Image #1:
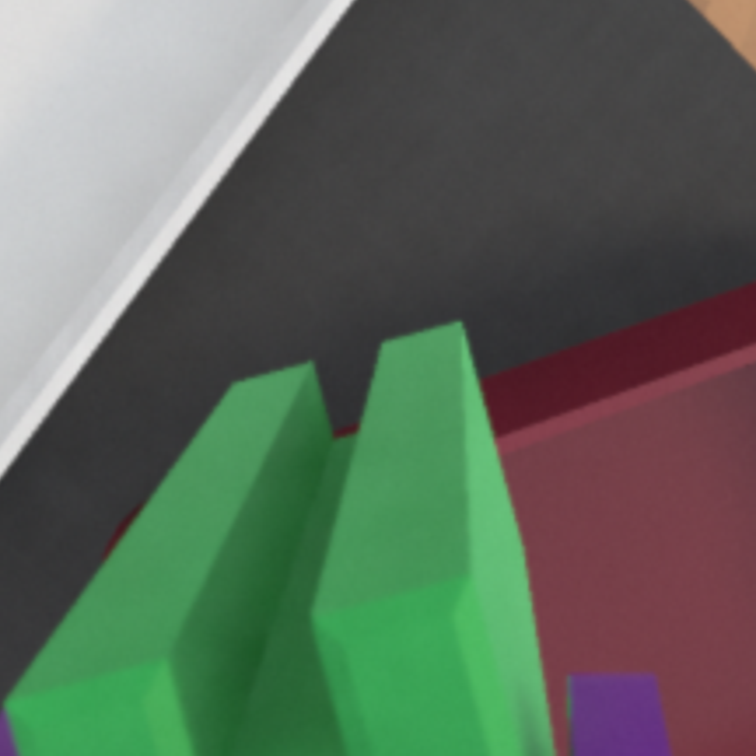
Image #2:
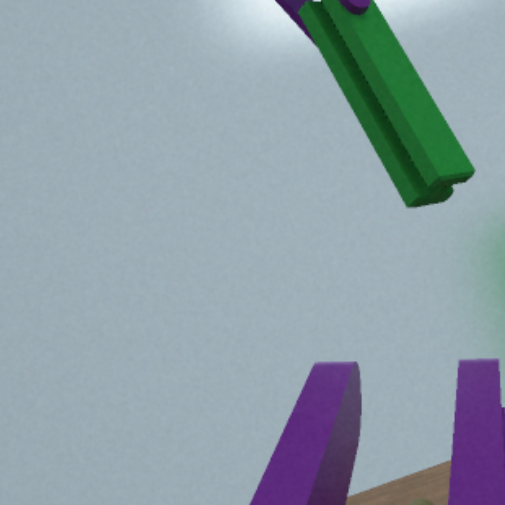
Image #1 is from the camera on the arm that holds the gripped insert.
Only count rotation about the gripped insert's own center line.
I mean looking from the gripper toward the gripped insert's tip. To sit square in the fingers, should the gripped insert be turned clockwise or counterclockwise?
Clockwise

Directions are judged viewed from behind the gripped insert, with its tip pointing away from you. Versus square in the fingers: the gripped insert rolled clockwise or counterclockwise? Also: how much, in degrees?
Counterclockwise, 14 deg

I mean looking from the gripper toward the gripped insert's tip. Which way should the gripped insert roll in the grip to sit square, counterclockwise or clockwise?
Clockwise

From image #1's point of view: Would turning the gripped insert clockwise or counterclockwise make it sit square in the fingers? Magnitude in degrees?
Clockwise, 14 deg
